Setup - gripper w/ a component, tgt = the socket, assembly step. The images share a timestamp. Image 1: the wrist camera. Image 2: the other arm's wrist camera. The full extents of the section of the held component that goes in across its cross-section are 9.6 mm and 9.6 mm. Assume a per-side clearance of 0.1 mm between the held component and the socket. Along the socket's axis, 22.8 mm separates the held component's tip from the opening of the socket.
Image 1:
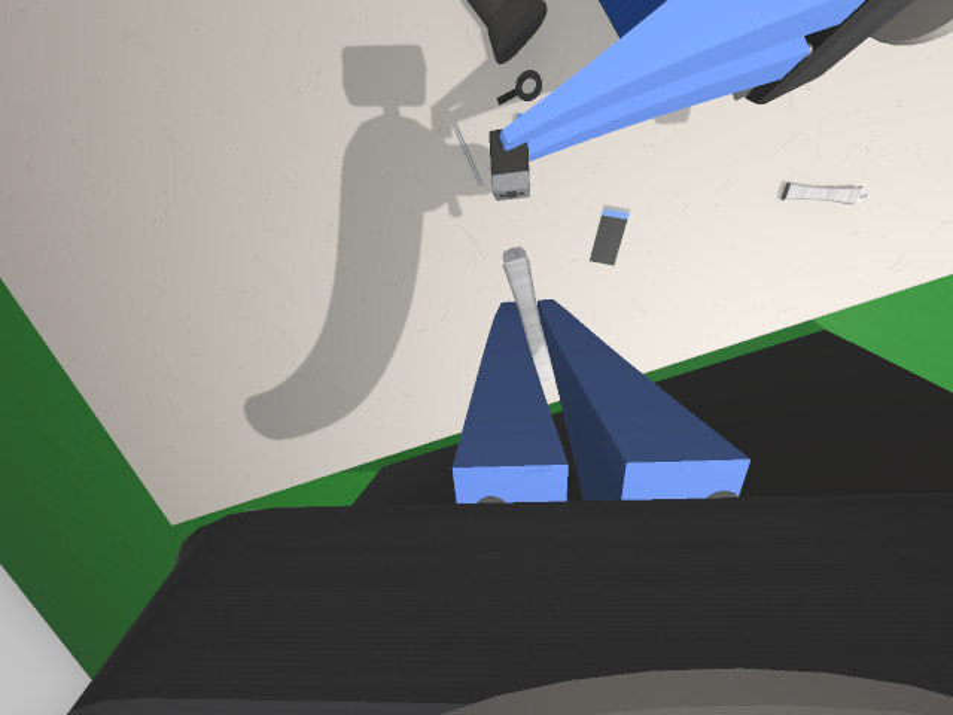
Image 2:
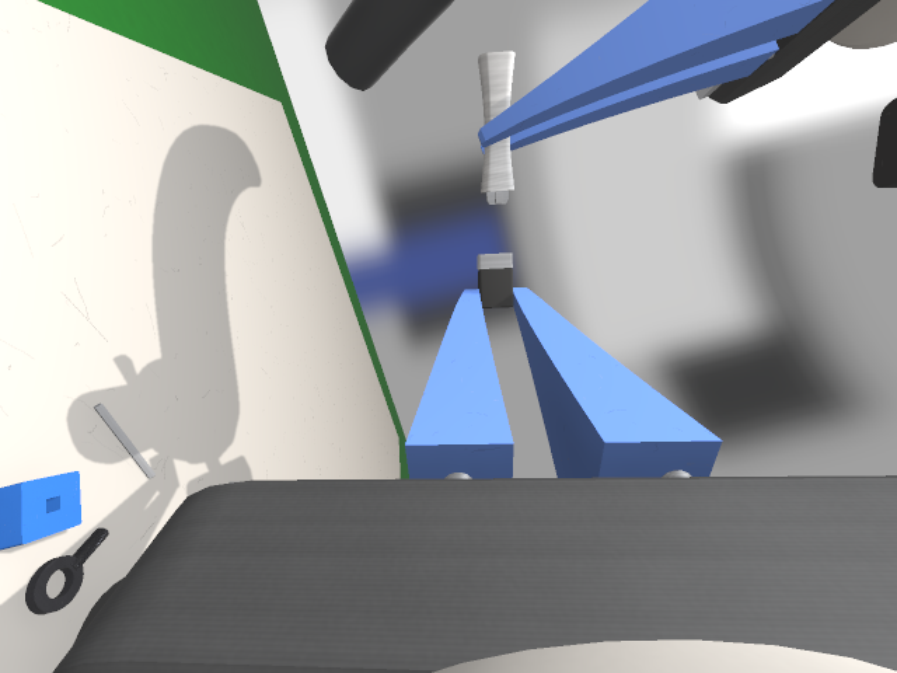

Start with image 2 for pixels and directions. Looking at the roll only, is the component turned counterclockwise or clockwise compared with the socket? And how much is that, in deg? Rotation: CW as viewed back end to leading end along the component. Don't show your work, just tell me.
Counterclockwise, 3.6 degrees
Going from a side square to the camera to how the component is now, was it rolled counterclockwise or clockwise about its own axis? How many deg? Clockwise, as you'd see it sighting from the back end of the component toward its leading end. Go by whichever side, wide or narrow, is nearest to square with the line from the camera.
Can't tell exactly from this view: somewhere between 13.0 degrees clockwise and 18.0 degrees counterclockwise. A closer look or another angle would help.
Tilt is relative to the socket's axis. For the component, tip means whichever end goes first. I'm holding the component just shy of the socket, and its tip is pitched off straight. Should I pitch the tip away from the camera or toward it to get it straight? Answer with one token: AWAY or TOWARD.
TOWARD
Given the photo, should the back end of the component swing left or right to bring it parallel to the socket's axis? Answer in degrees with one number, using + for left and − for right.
+1.0
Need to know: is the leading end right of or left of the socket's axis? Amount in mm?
Right, 2.3 mm
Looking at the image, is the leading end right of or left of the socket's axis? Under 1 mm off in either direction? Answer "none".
Right
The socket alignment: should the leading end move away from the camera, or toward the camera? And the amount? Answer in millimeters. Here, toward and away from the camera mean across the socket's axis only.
Toward, 0.8 mm
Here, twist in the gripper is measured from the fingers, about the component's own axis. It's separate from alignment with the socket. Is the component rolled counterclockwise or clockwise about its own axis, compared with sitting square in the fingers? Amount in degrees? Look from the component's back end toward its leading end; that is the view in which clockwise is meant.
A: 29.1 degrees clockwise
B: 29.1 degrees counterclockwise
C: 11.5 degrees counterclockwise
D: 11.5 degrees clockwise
C
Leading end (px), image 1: (512, 249)
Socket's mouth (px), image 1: (511, 194)
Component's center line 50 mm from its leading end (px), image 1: (542, 363)
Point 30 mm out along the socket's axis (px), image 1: (515, 266)
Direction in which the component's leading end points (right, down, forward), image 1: [-0.26, -0.96, -0.05]
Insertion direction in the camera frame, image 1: [-0.06, -0.99, -0.10]
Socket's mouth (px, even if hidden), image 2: (494, 255)
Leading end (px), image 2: (497, 204)
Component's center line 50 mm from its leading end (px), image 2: (496, 78)
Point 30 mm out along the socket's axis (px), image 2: (492, 188)
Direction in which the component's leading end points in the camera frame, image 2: [0.06, 0.95, 0.29]
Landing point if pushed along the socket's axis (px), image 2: (499, 254)
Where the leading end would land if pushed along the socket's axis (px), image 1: (509, 193)
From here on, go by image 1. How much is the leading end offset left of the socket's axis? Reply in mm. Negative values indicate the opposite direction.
+0.8
